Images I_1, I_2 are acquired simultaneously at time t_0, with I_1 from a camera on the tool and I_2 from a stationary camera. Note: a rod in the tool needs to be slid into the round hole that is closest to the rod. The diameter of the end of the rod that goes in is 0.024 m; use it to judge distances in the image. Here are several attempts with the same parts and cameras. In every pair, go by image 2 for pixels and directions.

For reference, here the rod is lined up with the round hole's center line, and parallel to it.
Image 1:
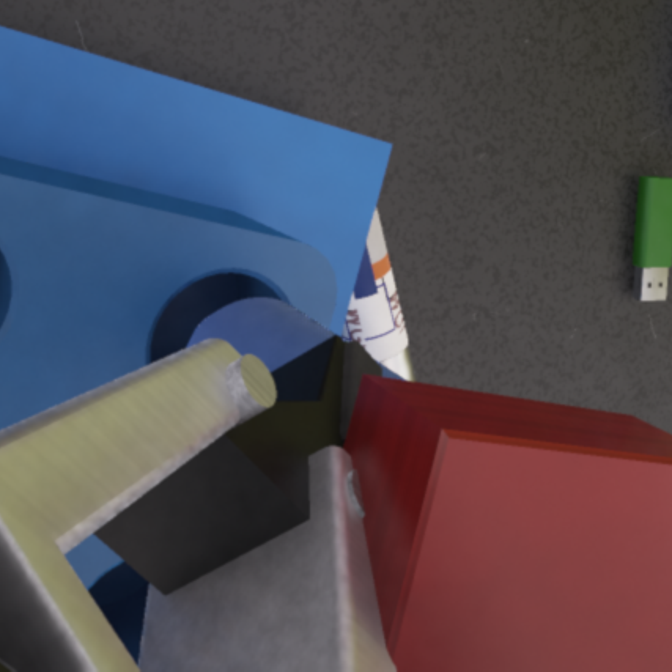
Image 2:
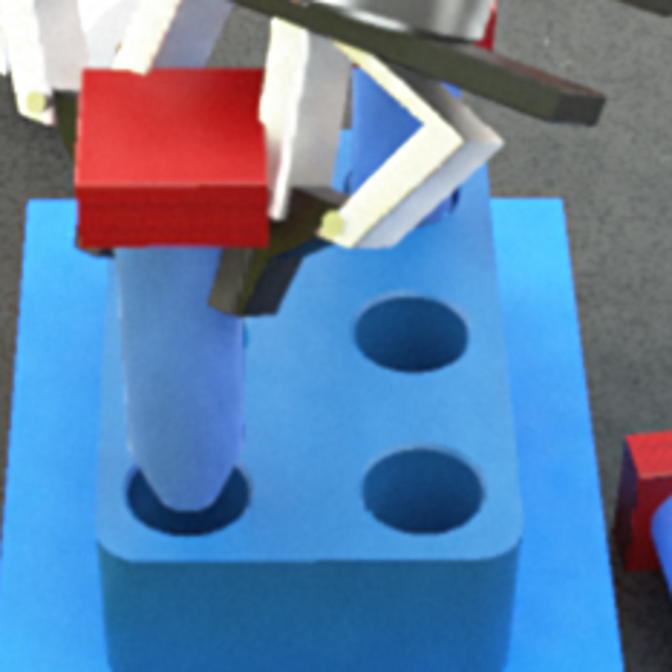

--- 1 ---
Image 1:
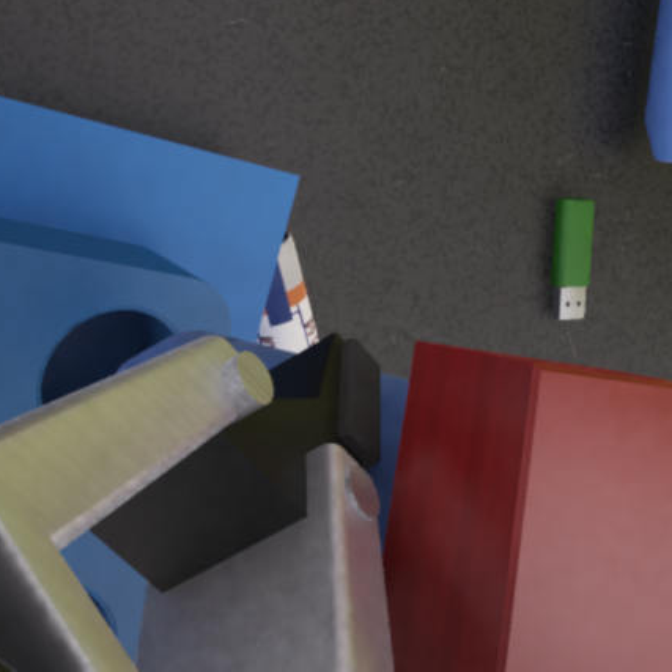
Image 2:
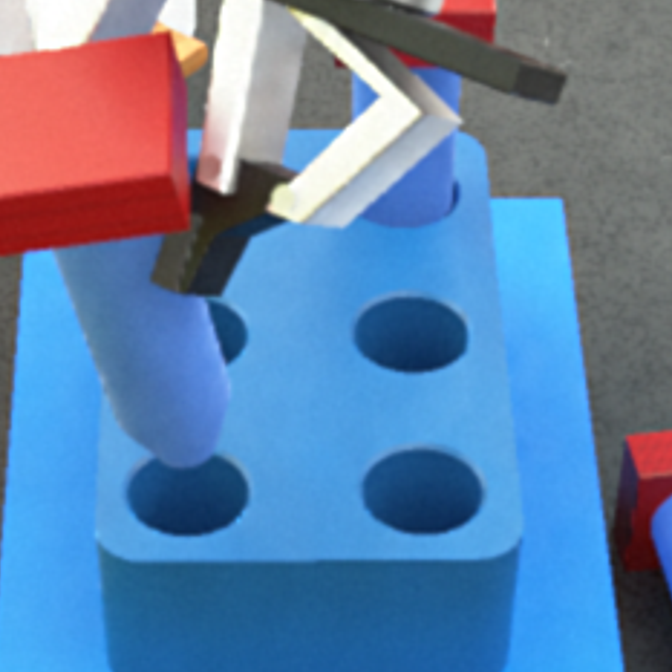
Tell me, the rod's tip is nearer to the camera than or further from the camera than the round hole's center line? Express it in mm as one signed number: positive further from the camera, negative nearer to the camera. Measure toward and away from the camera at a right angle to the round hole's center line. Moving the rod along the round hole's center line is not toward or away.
-3

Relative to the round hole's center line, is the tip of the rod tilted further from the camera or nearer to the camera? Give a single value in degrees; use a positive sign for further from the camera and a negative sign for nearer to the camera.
+8
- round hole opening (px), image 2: (188, 489)

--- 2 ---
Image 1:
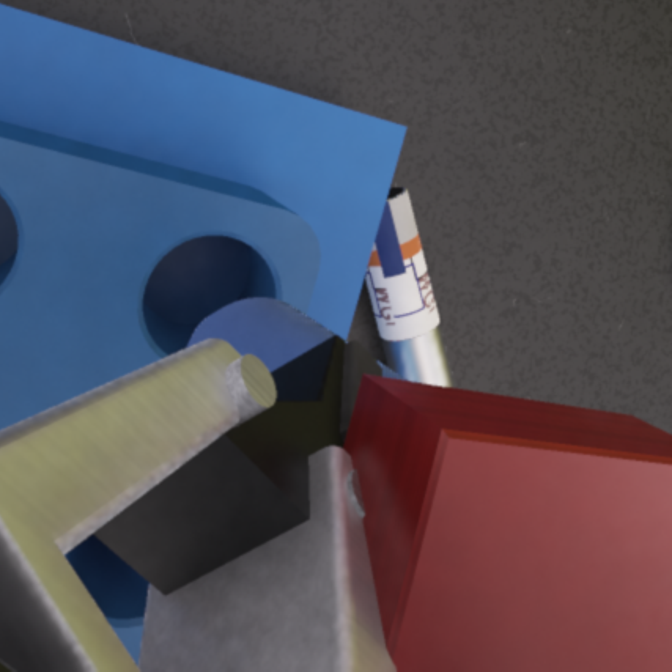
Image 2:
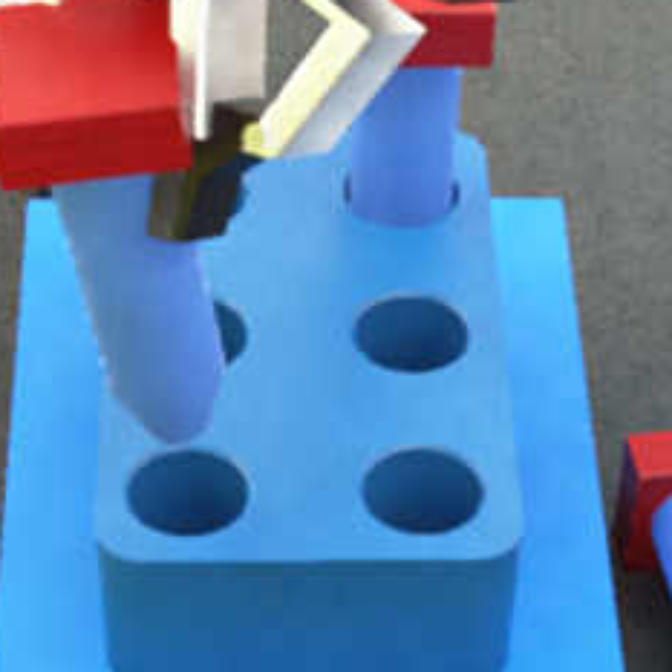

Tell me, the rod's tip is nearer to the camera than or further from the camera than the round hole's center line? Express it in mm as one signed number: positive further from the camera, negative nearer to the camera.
+4

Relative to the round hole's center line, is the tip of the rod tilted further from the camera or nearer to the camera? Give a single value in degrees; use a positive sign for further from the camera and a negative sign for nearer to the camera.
+2
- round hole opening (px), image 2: (188, 489)

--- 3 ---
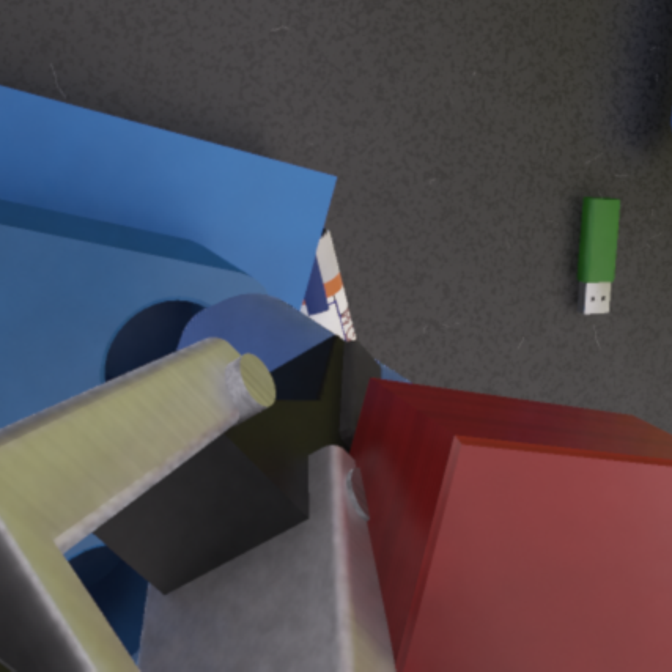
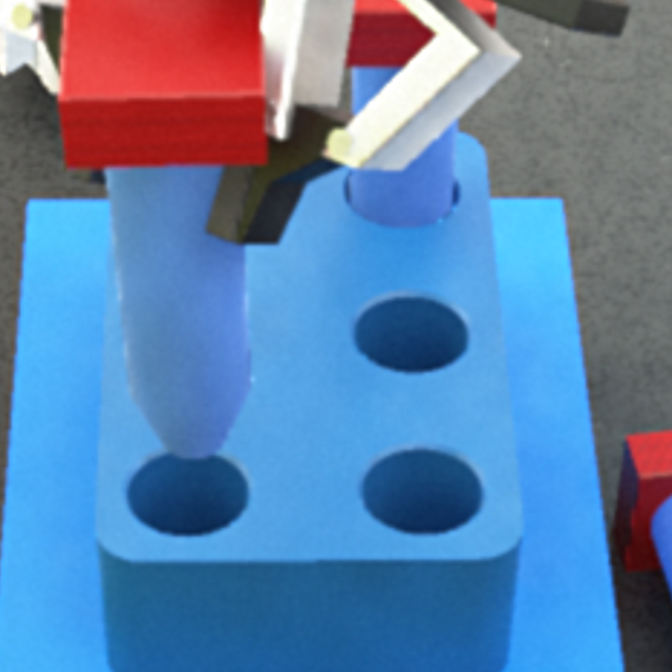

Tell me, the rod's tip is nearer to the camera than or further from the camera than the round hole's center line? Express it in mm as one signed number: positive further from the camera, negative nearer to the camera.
-12

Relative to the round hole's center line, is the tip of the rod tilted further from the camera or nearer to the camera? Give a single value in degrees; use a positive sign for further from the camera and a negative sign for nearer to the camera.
-1
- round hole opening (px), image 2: (188, 489)

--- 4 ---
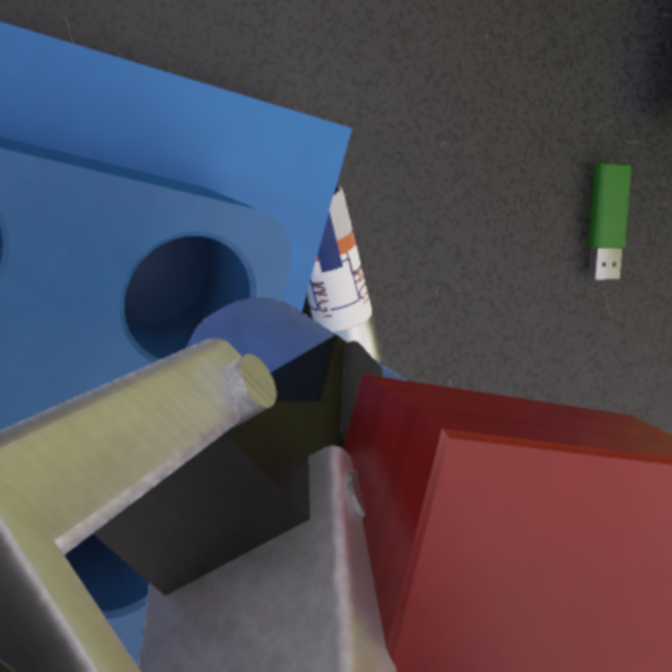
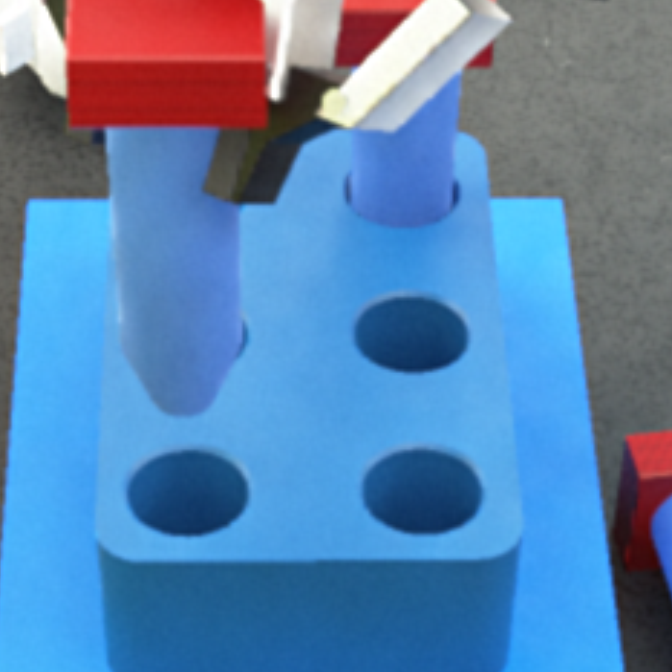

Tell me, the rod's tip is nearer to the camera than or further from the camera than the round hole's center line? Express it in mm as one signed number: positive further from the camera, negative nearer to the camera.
+2

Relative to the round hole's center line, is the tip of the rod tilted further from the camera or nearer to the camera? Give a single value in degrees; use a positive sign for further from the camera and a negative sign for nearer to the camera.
0
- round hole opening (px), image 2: (188, 489)
